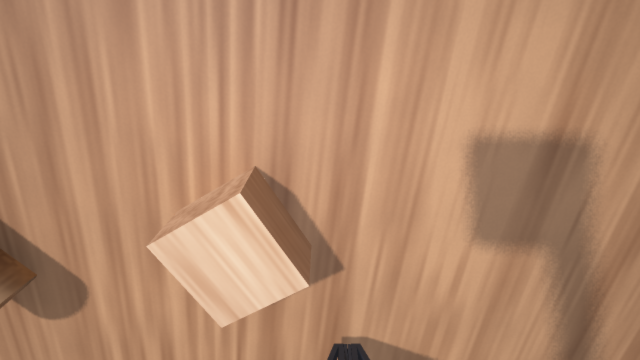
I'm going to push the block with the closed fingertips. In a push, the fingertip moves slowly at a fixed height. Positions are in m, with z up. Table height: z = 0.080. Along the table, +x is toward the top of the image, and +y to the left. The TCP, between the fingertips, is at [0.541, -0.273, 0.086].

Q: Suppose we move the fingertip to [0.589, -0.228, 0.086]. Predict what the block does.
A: It slides, and turns clockwise by about 30° (seen from above).
